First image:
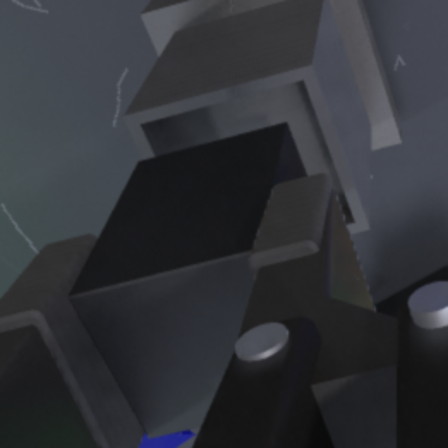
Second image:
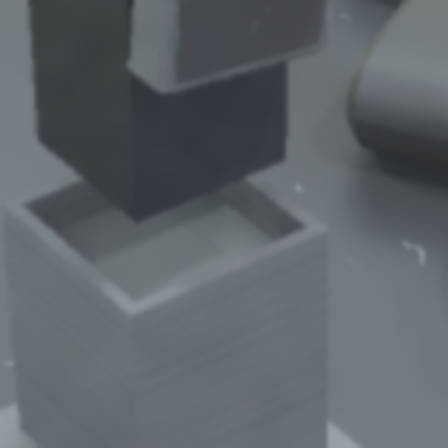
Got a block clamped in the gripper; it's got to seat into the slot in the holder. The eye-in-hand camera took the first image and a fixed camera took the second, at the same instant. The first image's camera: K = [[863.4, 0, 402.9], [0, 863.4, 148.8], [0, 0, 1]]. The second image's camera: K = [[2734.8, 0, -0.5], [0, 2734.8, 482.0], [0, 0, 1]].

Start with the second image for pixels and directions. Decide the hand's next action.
It's lined up and straight, so guide it straight in.
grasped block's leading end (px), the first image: (240, 205)
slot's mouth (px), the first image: (251, 175)
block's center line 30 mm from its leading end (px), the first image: (206, 328)
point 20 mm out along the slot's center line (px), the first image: (233, 241)
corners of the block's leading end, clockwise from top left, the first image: (138, 160), (287, 120), (335, 248), (197, 282)
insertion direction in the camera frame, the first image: [-0.02, -0.46, 0.89]
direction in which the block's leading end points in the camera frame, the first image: [-0.03, -0.46, 0.89]
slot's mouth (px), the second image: (163, 215)
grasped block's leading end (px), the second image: (160, 152)
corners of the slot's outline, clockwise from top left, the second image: (21, 204), (189, 135), (308, 227), (134, 302)
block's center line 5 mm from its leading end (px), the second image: (159, 120)
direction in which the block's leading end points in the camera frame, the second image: [0.06, 0.76, 0.65]
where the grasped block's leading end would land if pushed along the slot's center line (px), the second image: (163, 214)
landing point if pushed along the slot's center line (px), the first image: (248, 174)

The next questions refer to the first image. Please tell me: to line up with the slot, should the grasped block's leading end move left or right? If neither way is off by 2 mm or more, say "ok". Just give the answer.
ok

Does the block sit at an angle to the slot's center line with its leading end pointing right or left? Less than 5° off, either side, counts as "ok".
ok
